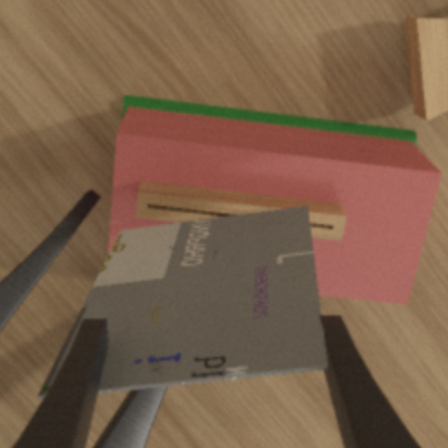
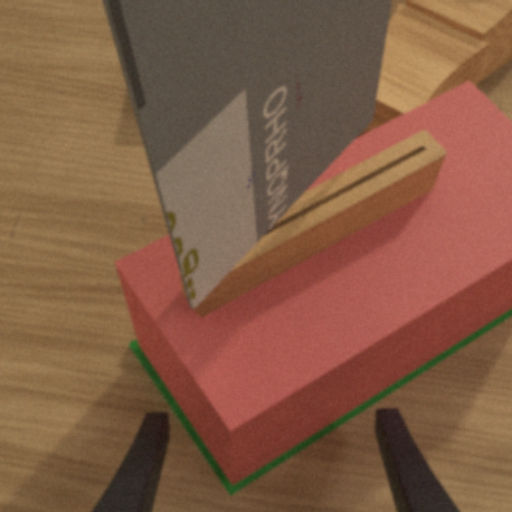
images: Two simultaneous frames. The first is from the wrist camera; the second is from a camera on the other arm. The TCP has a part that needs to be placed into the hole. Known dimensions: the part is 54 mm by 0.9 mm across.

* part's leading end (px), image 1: [213, 219]
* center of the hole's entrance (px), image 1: [241, 216]
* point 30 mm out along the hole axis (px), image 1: [246, 257]
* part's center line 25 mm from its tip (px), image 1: [206, 253]
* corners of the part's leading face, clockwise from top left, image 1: [125, 229], [303, 205], [303, 208], [126, 232]
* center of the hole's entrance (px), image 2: [318, 203]
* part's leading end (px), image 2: [286, 209]
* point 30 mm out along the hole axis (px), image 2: [337, 82]
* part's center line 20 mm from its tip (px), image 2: [285, 136]
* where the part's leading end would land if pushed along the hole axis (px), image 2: [285, 222]
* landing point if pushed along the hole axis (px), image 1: [212, 214]
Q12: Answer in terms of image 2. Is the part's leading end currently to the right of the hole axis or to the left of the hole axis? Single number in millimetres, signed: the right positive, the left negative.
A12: -6
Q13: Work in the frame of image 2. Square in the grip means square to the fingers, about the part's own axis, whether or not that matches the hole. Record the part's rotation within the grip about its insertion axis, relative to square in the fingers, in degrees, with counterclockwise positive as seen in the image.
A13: +9°
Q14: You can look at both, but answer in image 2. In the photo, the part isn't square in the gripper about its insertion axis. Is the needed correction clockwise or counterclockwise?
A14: Clockwise
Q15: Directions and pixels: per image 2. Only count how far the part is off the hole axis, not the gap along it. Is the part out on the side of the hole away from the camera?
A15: No
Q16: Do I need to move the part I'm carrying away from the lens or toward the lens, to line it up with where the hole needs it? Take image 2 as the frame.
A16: I need to move it away from the lens.
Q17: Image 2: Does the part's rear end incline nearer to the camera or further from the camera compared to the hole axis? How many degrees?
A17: 3° nearer
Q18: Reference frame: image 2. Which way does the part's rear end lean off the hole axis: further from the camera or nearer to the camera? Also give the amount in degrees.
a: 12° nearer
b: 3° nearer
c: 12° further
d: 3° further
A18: b
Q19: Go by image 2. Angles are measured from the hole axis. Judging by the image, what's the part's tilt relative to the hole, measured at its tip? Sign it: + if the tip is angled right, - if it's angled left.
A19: 3°
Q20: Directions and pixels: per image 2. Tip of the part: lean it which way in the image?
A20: Left
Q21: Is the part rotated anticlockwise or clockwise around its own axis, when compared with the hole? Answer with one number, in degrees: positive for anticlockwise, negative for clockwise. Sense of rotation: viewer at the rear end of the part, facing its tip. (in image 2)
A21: 17
